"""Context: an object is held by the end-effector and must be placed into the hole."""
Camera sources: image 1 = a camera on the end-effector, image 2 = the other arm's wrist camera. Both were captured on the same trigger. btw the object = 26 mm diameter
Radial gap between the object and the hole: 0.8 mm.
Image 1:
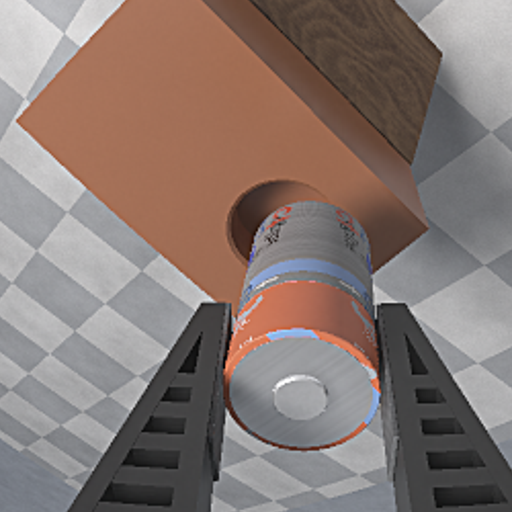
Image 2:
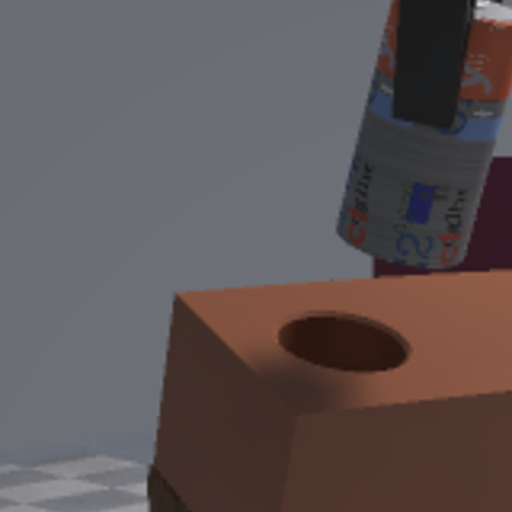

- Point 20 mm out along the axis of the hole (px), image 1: (280, 271)
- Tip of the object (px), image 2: (399, 243)
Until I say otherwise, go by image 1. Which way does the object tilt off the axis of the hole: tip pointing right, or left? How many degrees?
Right, 2°
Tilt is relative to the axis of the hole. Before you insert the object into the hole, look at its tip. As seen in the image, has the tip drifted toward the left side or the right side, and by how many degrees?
The right side, 2 degrees
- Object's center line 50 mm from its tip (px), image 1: (300, 395)
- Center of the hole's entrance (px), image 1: (283, 231)
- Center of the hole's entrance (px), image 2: (342, 340)
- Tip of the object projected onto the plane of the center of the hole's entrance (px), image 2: (375, 363)
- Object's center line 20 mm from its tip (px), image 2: (424, 149)
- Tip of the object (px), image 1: (311, 253)
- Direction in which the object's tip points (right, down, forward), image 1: [0.02, -0.31, 0.95]
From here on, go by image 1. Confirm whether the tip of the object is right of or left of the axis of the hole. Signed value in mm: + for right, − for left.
6.9
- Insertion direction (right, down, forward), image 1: [-0.02, -0.34, 0.94]
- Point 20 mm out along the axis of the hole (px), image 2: (359, 253)
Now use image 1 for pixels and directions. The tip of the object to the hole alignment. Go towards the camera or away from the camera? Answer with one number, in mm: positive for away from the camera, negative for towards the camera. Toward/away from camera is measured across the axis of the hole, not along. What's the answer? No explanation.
9.0
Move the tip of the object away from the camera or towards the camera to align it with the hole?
Away
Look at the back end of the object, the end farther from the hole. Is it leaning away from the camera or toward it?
Toward it
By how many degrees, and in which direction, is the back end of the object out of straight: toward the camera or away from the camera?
2°, toward the camera
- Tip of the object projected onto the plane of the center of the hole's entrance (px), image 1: (310, 200)
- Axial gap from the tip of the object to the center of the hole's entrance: 26.8 mm
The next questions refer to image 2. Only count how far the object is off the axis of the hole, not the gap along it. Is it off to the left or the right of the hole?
right
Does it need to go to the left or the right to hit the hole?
left
